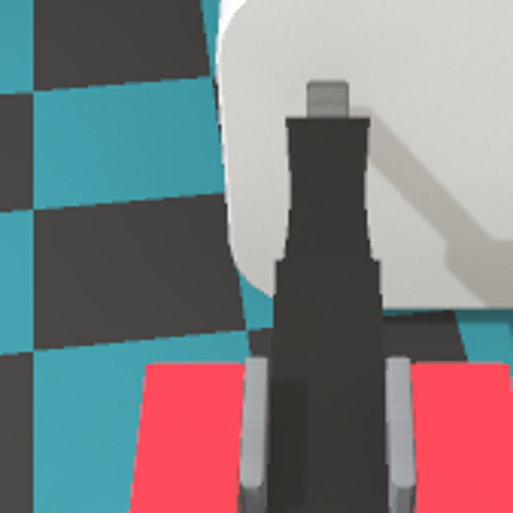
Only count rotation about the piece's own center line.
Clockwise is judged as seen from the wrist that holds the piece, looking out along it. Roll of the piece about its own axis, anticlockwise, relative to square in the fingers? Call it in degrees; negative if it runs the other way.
0
